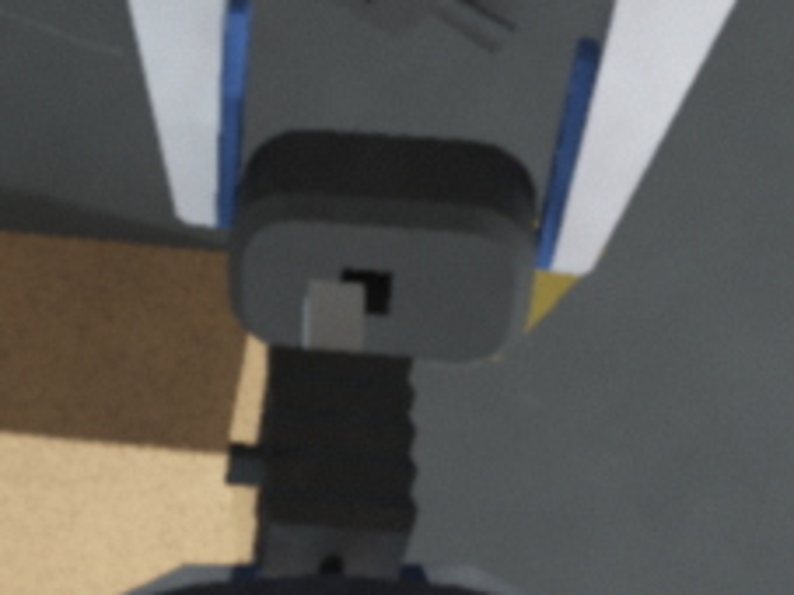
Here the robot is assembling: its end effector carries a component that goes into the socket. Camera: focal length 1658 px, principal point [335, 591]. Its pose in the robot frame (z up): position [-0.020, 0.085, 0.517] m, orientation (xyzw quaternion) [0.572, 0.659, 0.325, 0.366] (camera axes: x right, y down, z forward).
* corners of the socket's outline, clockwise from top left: [337, 267], [392, 271], [389, 316], [336, 312]

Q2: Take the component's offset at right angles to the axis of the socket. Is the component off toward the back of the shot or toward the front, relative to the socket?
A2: Toward the front

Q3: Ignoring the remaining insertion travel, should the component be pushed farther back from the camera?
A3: Yes.

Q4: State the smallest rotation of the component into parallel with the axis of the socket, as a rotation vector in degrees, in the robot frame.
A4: [6, -13, 1]

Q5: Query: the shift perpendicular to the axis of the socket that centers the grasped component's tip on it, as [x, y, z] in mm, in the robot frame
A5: [12.1, 3.2, 2.4]
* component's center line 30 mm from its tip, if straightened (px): [303, 493]

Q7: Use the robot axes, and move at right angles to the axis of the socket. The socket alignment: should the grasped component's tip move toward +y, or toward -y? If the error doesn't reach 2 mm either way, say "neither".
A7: +y

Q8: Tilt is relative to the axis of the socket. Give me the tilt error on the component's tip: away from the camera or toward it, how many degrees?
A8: Toward the camera, 13°

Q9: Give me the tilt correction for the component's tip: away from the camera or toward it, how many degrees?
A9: Away from the camera, 13°
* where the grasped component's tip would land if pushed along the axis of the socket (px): [348, 201]
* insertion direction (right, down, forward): [0.09, -0.73, 0.68]

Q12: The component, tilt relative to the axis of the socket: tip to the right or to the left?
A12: left

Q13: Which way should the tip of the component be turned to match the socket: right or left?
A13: Right
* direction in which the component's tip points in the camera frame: [0.01, -0.87, 0.50]
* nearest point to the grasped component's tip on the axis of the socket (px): [350, 391]

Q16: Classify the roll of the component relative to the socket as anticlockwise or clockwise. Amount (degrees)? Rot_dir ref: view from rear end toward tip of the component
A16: clockwise, 7 degrees
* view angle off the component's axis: 50 degrees

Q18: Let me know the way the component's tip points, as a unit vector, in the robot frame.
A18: [-0.02, -0.11, -0.99]
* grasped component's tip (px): [333, 298]
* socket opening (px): [363, 292]
